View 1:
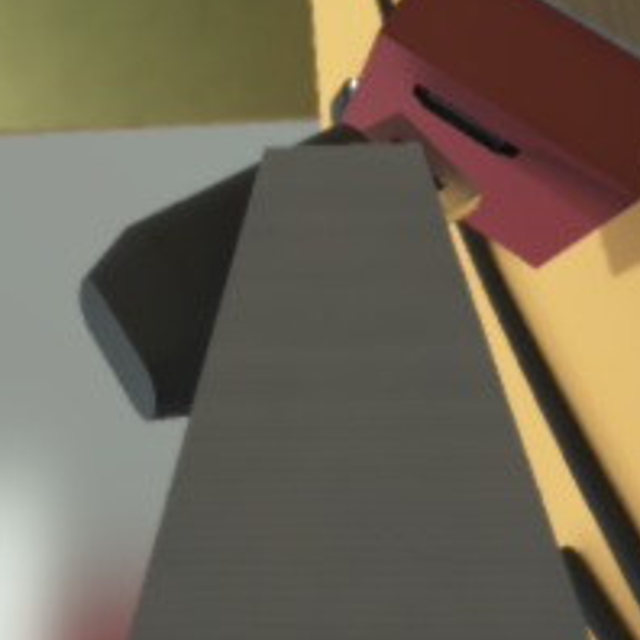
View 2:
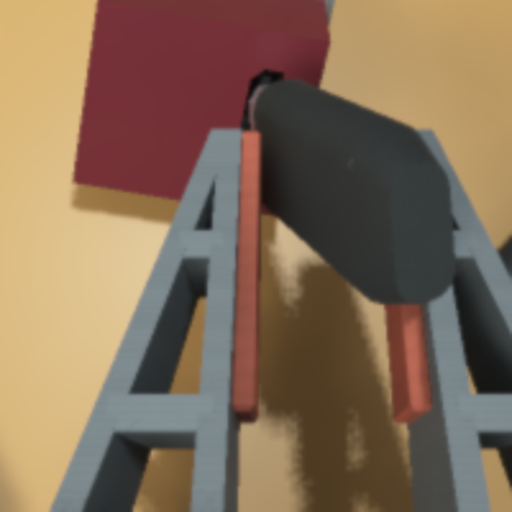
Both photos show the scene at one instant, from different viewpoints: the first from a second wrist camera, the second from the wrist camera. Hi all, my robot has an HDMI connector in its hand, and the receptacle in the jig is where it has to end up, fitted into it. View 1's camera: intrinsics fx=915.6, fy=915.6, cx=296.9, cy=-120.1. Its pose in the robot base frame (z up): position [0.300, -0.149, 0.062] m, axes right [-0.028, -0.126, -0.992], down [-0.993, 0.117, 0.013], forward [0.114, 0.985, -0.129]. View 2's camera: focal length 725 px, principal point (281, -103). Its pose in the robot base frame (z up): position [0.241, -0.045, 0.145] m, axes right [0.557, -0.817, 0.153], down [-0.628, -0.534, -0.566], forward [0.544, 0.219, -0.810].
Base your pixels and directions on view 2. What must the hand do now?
Swing the HDMI connector's rear end 22 degrees left and 21 degrees farther from the camera, pivoting on its tip. Turn it 11 degrees clockwise, as seen from its rear end. Move the HDMI connector 1 mm left. Then slide it straight in.
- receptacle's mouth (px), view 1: (463, 123)
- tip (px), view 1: (436, 162)
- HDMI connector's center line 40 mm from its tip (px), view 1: (151, 327)
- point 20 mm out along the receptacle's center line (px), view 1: (383, 263)
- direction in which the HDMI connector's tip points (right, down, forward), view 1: [0.76, -0.20, 0.62]
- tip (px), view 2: (263, 130)
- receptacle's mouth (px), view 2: (260, 108)
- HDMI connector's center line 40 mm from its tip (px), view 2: (402, 219)
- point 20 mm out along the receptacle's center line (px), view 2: (256, 189)
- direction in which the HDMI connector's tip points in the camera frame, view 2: [-0.39, 0.06, 0.92]
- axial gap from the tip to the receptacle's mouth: 7 mm
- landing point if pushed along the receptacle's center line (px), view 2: (264, 107)
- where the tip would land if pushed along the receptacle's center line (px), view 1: (460, 119)
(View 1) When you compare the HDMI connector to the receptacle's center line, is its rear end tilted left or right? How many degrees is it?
left, 22 degrees
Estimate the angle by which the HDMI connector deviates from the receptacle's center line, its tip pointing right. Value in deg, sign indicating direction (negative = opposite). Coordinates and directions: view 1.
22
